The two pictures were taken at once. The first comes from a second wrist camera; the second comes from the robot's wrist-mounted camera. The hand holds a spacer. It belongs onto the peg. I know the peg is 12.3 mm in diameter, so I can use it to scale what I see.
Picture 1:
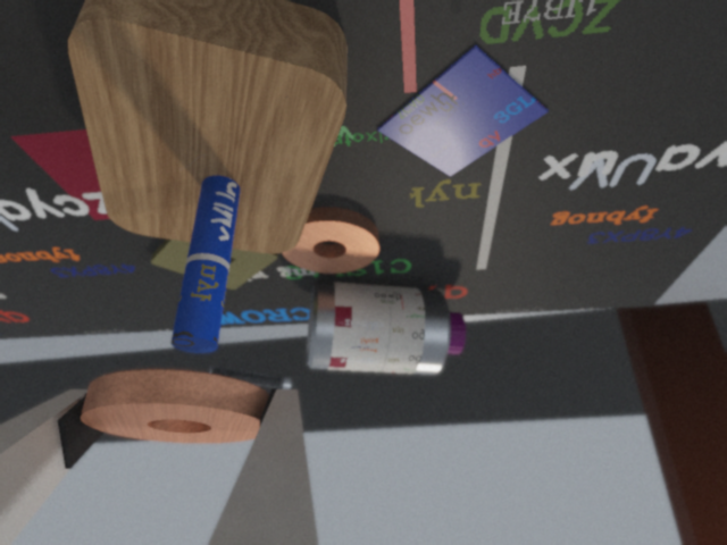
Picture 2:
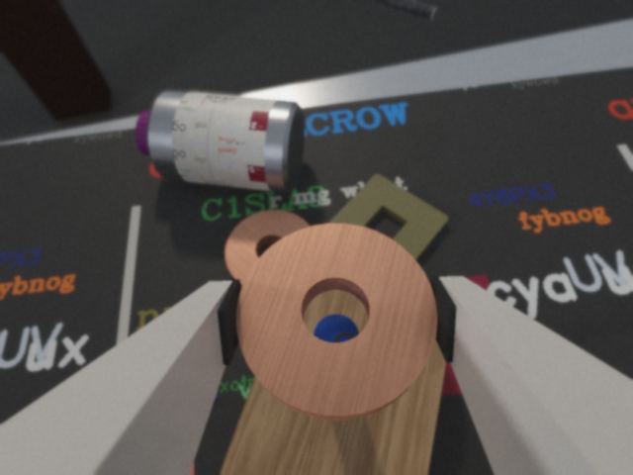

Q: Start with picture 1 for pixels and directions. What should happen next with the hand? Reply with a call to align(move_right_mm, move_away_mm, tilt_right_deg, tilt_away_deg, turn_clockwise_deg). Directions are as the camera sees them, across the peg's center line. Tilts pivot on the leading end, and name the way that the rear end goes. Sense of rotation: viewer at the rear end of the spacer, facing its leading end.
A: align(0.1, 0.3, 0, 0, 0)

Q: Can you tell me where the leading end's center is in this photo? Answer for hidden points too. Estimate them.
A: (185,396)

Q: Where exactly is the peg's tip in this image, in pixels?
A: (194,345)

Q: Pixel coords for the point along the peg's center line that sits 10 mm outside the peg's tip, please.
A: (188,381)

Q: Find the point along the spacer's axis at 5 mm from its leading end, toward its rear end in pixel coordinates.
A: (181,416)

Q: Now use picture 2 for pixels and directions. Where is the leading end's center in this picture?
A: (335,319)

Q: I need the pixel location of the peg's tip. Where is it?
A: (336,335)

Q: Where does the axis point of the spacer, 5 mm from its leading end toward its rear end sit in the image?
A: (335,312)

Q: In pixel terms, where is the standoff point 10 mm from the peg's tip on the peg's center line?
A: (335,324)

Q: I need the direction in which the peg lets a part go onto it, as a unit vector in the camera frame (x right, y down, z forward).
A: [0.05, 0.49, 0.87]

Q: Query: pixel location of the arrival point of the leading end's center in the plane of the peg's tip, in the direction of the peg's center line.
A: (336,337)

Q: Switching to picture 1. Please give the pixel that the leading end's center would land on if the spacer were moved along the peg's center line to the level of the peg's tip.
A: (193,344)
